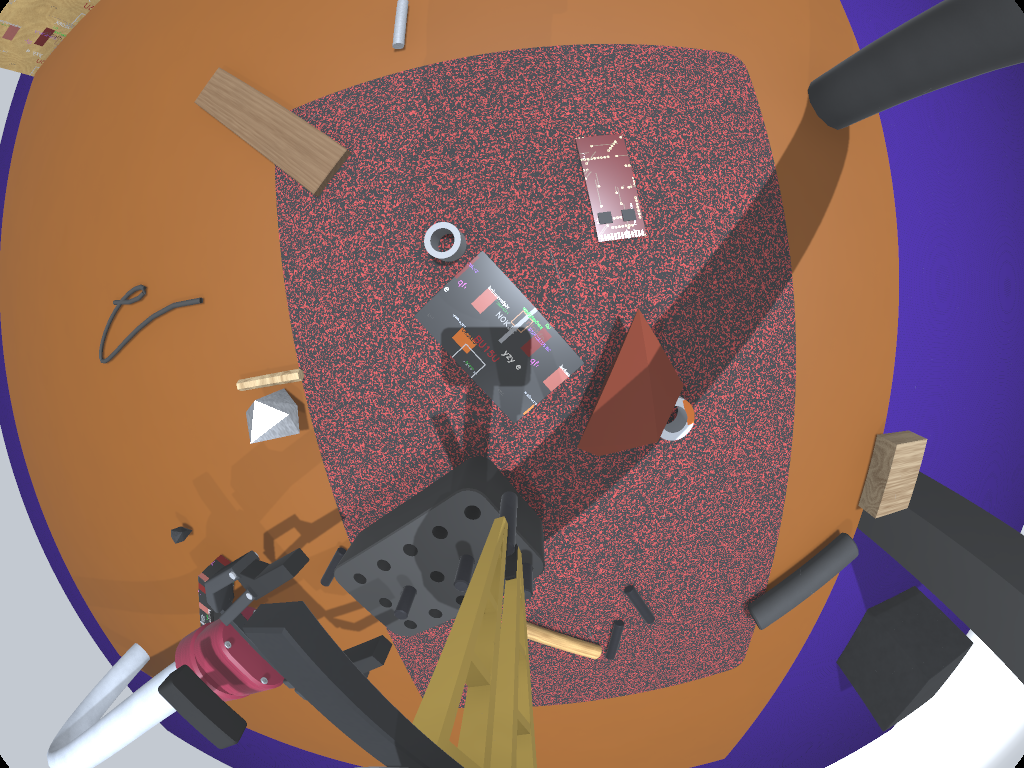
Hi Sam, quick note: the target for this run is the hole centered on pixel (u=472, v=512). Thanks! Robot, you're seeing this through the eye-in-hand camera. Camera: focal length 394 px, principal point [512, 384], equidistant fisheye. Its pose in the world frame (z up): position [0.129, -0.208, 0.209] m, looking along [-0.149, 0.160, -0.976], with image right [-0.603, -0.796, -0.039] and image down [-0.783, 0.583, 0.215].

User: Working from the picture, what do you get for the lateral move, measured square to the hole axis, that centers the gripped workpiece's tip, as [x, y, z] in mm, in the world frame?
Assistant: [4.0, 21.4, 0.0]
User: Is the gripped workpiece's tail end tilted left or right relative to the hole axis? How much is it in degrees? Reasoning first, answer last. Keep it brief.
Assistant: Tip at [509, 497]
20 mm back along its center line: [507, 518]
If it were straight, that would be at [507, 518]
The difference has a component of 0.0 px left
At about 2.15 px/mm, that's 0.0 / 2.15 = 0.0 mm
Its tail end leans asin(0.0 / 20) = 0° that way
So: 0 degrees
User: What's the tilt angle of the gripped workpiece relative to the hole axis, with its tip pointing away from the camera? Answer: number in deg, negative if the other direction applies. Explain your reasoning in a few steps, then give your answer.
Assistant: If it were straight, the gripped workpiece would be seen about 29° from end-on
It's seen about 29° from end-on
Its tail end leans 29 - 29 = 0°
So: 0
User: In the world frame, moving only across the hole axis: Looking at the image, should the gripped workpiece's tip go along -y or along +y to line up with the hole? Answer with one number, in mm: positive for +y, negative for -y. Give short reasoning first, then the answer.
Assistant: Move right ≈ -17.5 mm, along [-0.73, -0.68, 0.00]
Move farther from the camera ≈ 12.9 mm, along [-0.68, 0.73, 0.00]
y: -17.5 × -0.68 + 12.9 × 0.73 = 21.3 mm
So: 21.3
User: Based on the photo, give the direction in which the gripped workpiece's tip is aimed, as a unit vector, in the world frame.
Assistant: [0.00, 0.00, -1.00]
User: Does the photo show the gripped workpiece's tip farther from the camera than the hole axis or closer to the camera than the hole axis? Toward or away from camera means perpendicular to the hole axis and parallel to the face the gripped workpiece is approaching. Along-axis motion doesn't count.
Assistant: Closer
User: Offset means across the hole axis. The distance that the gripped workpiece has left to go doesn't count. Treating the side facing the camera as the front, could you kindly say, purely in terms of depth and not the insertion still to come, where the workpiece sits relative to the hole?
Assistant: In front of it
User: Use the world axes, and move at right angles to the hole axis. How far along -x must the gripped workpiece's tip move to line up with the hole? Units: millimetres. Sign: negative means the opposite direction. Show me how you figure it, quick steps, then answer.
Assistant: Move right ≈ -17.5 mm, along [-0.73, -0.68, 0.00]
Move farther from the camera ≈ 12.9 mm, along [-0.68, 0.73, 0.00]
x: -17.5 × -0.73 + 12.9 × -0.68 = 4.0 mm
So: -4.0
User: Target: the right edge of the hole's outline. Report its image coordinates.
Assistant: [480, 514]
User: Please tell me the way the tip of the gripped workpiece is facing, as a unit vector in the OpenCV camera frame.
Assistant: [0.04, -0.22, 0.98]
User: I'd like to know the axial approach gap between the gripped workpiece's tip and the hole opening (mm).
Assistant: 0.2
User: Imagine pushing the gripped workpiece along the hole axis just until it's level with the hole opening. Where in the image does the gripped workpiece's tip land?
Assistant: [509, 497]
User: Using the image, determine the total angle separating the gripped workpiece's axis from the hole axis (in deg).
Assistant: 0
